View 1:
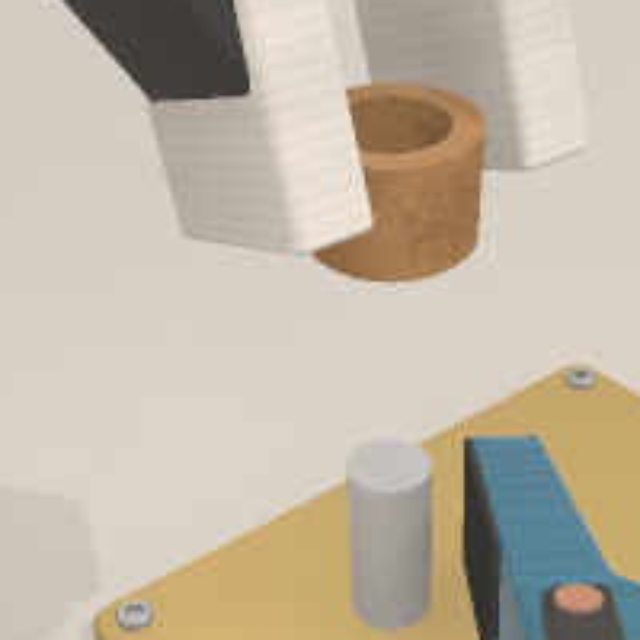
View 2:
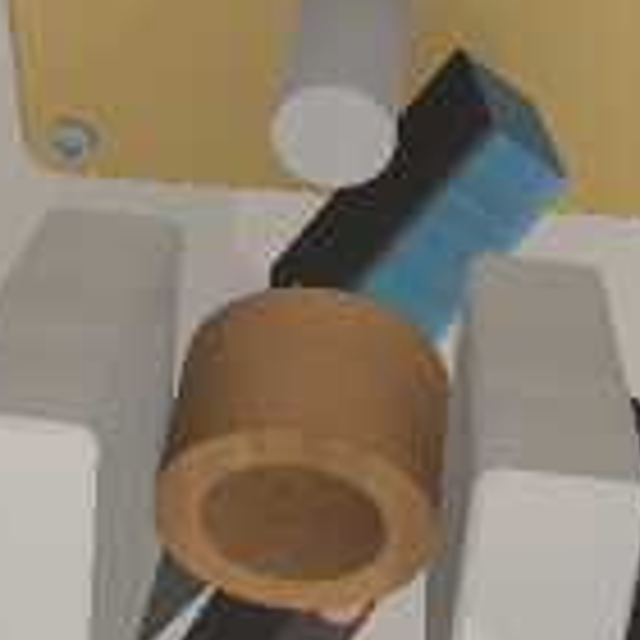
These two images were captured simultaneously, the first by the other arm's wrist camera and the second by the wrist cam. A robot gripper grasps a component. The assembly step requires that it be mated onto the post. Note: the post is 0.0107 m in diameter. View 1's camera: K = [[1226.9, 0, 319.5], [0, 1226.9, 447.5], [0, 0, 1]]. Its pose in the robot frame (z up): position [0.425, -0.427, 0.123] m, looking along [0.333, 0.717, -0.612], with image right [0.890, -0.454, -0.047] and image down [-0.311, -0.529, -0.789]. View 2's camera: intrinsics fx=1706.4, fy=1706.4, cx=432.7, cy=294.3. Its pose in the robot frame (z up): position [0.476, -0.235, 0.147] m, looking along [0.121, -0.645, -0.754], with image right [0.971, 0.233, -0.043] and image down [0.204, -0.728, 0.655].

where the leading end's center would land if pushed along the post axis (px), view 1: [393, 456]
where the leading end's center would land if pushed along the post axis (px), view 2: [351, 129]
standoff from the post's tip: 31.1 mm
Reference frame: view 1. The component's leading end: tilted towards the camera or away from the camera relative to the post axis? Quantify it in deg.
away, 4°
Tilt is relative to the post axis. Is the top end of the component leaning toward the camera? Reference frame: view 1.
Yes
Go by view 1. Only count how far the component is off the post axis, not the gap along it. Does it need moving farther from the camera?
No.
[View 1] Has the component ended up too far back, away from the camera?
Yes
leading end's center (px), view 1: [391, 235]
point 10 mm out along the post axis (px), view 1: [388, 400]
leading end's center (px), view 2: [317, 379]
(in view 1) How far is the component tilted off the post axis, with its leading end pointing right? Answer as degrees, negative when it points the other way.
-1
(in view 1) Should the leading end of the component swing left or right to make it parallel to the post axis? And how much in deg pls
right, 1°
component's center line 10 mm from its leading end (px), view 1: [391, 153]
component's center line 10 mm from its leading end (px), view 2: [299, 486]
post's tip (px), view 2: [333, 137]
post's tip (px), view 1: [389, 465]
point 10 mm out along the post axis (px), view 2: [322, 208]
